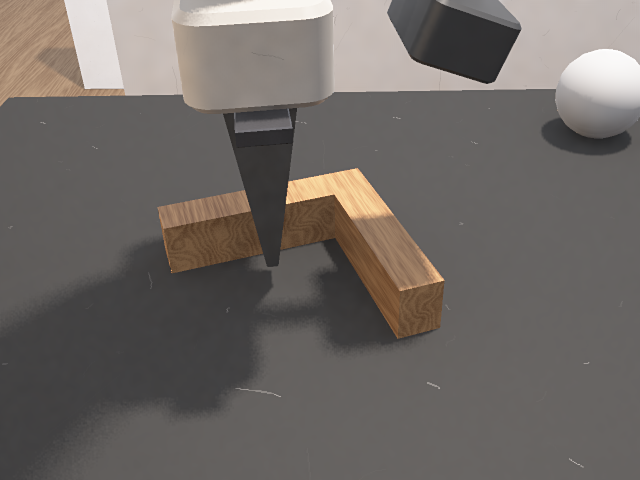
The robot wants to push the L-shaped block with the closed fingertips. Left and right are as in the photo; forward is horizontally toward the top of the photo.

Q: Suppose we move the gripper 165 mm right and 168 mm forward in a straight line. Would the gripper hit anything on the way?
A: Yes
